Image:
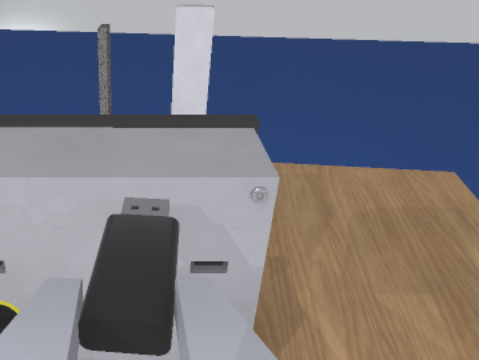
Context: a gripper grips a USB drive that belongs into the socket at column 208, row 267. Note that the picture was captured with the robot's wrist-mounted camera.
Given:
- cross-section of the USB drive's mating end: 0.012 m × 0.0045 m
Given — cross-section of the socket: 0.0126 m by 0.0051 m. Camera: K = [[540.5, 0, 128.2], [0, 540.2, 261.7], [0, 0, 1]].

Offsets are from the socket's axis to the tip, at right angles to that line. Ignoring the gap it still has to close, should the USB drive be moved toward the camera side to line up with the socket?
No

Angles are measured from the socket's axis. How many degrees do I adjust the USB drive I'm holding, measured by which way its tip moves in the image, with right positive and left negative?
-6.2°

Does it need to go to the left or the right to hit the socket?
right

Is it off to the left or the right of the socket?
left
